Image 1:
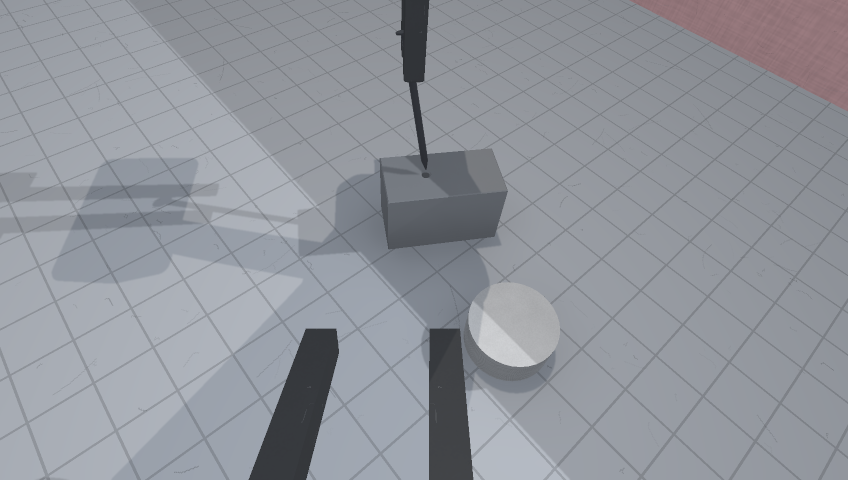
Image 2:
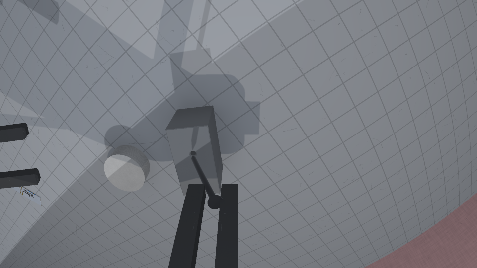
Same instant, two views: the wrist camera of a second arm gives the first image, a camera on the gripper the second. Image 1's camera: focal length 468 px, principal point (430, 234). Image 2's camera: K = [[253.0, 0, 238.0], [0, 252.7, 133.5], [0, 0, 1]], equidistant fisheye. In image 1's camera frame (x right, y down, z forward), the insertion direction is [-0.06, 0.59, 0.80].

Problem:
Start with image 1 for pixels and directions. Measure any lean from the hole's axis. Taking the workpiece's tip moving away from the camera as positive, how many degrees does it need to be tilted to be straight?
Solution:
18.5°
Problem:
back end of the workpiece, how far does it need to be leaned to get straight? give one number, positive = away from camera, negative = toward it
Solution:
-18.5°
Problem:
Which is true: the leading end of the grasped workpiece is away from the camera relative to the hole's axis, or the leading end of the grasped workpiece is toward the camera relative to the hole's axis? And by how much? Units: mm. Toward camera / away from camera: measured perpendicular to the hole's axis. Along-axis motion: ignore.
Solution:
0.0 mm
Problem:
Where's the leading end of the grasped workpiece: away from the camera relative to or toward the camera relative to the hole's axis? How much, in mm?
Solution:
0.0 mm
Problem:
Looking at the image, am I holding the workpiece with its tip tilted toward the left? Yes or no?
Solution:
No
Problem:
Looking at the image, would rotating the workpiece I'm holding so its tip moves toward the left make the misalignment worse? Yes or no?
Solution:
No
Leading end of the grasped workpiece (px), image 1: (426, 169)
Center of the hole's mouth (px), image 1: (425, 173)
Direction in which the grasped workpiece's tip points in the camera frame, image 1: [0.13, 0.82, 0.56]
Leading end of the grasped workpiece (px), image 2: (192, 156)
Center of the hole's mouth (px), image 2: (193, 153)
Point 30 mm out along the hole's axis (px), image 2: (187, 174)
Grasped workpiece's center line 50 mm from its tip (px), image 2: (205, 181)
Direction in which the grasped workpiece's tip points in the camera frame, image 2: [-0.34, -0.27, 0.90]
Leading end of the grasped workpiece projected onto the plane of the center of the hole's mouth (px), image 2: (193, 153)
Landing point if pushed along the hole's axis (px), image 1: (425, 173)
